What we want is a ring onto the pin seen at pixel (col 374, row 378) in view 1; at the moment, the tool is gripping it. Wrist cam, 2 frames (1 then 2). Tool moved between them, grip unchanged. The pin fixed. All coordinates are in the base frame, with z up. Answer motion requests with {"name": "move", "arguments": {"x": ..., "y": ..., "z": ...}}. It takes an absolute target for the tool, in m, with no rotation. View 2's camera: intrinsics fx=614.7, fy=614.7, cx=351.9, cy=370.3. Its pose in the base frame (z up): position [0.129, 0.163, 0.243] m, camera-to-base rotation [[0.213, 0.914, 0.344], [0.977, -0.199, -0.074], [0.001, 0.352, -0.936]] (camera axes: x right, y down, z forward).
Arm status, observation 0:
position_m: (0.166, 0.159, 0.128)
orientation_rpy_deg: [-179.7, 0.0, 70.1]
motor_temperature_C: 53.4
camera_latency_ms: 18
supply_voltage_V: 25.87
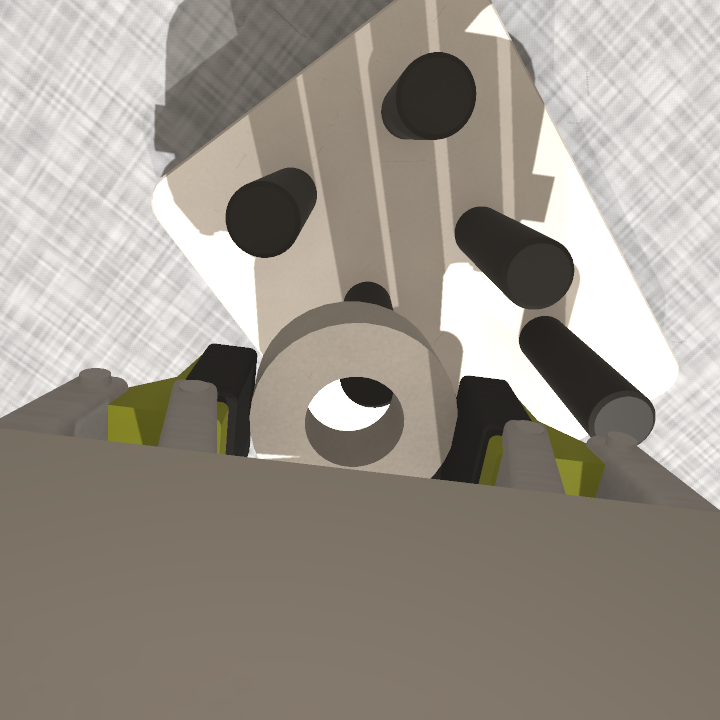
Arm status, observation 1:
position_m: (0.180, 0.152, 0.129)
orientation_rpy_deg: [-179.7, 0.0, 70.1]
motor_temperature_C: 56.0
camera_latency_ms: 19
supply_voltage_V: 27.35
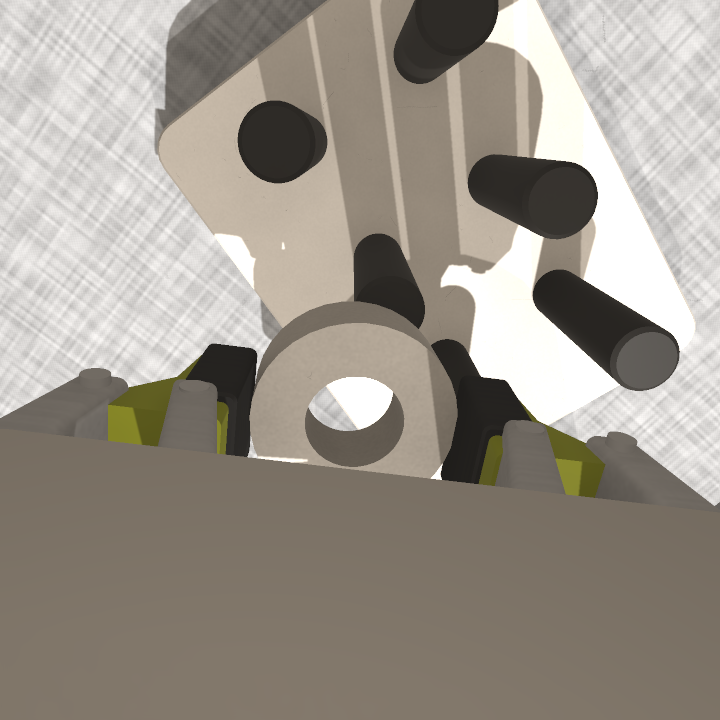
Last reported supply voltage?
27.35 V
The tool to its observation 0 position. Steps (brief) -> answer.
Now at (0.180, 0.152, 0.129)
Move by (-0.014, 0.007, -0.001)
x: 0.180 - 0.014 = 0.166
y: 0.152 + 0.007 = 0.159
z: 0.129 - 0.001 = 0.128
Answer: {"name": "move", "arguments": {"x": 0.166, "y": 0.159, "z": 0.128}}
